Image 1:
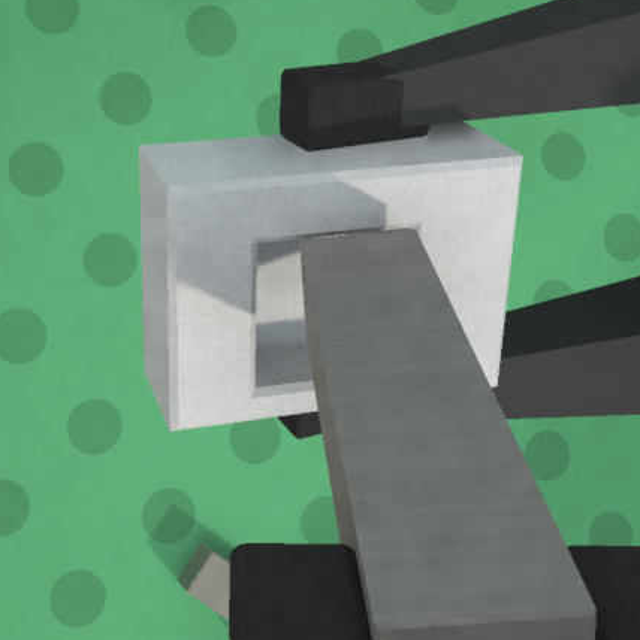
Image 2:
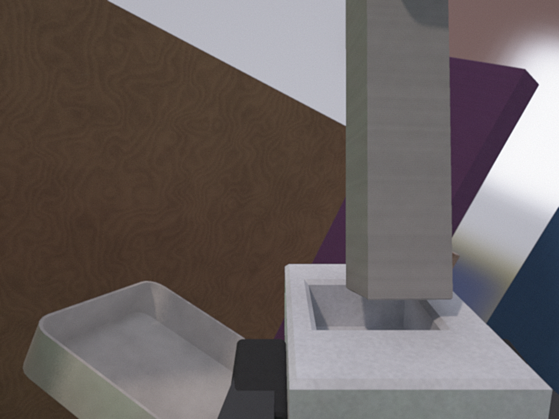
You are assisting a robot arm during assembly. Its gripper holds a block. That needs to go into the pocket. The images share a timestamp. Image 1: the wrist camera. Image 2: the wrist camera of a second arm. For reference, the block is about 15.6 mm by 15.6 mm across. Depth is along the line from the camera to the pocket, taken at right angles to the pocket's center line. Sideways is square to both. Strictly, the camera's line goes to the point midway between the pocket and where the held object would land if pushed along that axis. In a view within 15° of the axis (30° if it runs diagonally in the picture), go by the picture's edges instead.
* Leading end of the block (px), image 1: (359, 286)
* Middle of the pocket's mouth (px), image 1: (334, 311)
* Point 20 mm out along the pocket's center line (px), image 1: (392, 380)
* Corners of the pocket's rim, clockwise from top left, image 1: (259, 245), (414, 230), (403, 372), (256, 391)
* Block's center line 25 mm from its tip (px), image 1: (386, 375)
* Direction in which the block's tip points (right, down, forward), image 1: [0.01, -0.35, 0.94]
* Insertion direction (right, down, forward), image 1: [-0.25, -0.35, 0.90]
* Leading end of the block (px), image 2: (394, 293)
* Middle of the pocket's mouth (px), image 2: (367, 300)
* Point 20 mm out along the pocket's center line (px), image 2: (371, 204)
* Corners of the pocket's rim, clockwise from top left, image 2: (308, 280), (406, 280), (443, 327), (317, 327)
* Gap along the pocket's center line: 2.6 mm
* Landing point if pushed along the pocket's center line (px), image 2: (394, 306)
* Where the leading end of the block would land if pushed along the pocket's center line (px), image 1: (352, 278)

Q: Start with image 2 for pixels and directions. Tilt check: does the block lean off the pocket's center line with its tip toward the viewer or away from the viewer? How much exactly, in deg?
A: 15° toward

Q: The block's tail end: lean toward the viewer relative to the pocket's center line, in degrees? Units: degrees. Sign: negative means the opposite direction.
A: -15

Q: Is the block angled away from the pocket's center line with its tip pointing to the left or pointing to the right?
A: Right

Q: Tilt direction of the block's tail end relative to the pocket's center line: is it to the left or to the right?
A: Left

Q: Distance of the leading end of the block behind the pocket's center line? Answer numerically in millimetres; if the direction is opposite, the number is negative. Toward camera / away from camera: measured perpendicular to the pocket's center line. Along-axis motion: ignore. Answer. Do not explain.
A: -1.2

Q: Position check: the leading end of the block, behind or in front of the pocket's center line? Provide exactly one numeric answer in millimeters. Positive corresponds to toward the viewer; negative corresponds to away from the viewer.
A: 1.2

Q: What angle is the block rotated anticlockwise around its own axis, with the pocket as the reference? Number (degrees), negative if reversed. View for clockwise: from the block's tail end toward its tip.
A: 5

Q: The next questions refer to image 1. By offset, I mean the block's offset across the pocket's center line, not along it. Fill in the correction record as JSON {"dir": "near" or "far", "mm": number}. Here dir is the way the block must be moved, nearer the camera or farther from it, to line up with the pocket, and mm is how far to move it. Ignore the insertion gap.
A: {"dir": "far", "mm": 2.2}
